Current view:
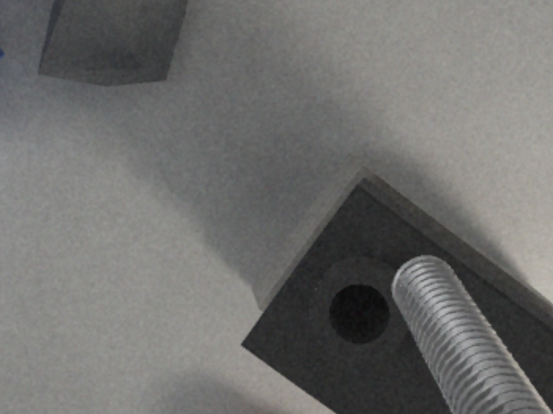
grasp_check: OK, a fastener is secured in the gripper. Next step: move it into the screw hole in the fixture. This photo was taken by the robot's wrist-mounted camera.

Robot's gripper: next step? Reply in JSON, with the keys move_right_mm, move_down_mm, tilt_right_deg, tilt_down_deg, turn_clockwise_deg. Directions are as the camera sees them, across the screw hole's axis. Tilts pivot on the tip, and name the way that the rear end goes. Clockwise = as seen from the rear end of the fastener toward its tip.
{"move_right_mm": -12.4, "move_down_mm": 8.6, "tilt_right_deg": -12, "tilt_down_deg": -16, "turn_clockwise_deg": 0}
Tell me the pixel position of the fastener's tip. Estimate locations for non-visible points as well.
(423, 284)
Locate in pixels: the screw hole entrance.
(359, 314)
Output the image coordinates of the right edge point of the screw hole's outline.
(389, 313)
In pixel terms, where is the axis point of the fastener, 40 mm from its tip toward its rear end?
(492, 401)
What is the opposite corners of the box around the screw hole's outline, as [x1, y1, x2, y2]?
[329, 284, 389, 344]
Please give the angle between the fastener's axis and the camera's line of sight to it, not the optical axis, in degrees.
28.5 degrees
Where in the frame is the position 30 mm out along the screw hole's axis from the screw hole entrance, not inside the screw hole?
(352, 346)
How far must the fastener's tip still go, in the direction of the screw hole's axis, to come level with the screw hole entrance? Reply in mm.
Unclear from nearly end-on: about 5 to 24 mm. A side view would settle it.
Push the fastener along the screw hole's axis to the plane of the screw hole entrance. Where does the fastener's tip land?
(420, 270)
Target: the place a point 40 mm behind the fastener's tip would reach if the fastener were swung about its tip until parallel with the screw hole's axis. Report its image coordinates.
(432, 327)
